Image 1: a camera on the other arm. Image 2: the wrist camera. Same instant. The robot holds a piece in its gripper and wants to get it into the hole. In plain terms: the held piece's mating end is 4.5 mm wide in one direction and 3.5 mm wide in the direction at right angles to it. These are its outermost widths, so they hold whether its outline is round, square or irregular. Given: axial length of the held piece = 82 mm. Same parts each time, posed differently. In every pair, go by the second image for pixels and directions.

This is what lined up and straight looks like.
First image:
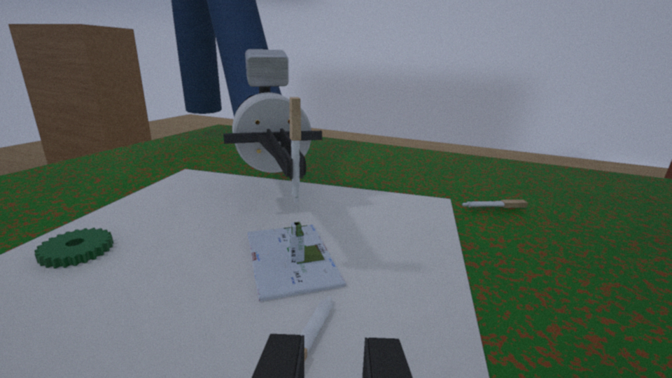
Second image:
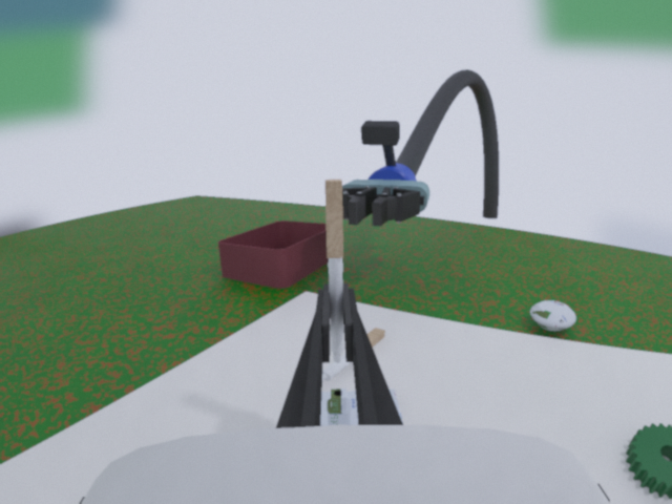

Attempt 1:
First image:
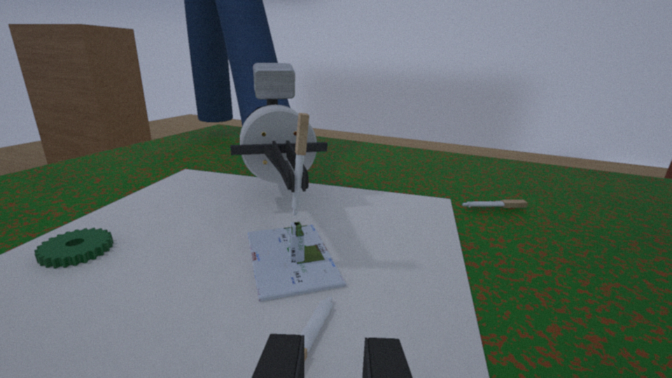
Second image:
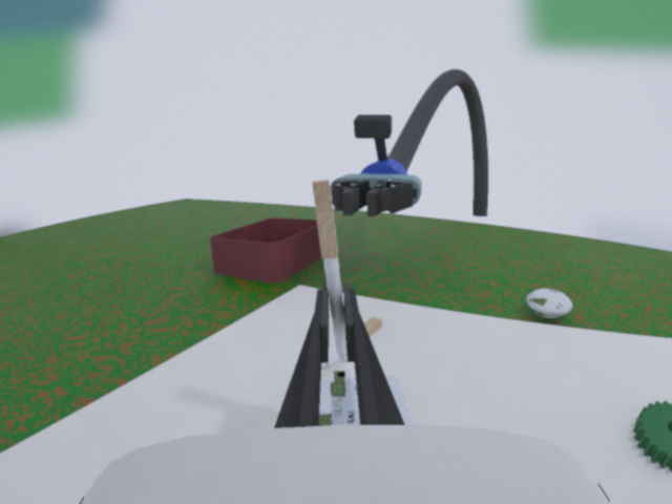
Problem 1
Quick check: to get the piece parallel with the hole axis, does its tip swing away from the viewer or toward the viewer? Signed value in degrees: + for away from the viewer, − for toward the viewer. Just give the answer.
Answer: 0
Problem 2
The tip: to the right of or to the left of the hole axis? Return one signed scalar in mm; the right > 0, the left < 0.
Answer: 1.0
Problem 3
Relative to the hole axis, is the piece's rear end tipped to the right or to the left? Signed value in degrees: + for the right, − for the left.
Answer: -5
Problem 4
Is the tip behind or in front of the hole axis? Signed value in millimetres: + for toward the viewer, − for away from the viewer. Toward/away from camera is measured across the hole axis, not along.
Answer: 0.4
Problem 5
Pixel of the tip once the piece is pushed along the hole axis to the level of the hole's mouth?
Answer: [344, 375]
